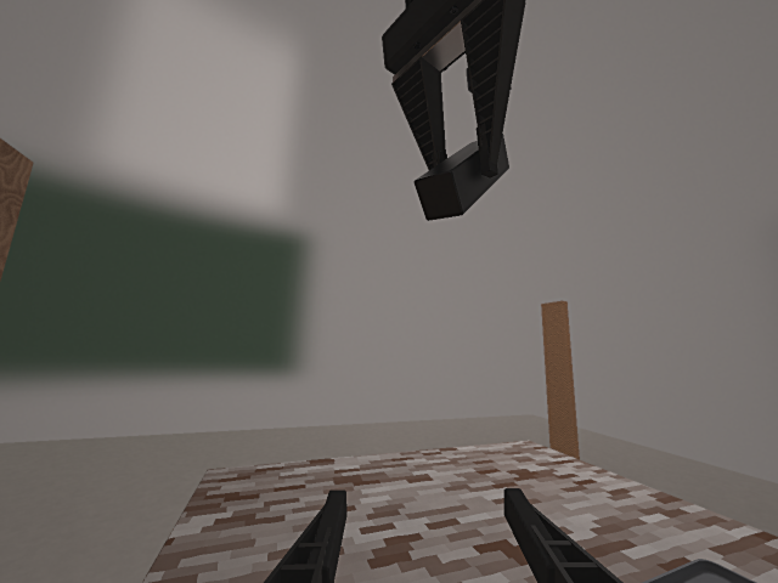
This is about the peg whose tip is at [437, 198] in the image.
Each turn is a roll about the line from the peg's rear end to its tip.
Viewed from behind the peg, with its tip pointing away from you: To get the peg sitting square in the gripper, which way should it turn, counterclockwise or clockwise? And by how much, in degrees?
10 degrees clockwise
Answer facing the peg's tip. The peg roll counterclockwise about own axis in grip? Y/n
no
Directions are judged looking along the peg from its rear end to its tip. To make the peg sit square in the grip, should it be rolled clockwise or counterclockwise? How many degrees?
10 degrees clockwise
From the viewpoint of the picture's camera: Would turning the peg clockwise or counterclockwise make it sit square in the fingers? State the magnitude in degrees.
10 degrees counterclockwise
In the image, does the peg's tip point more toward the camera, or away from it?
toward
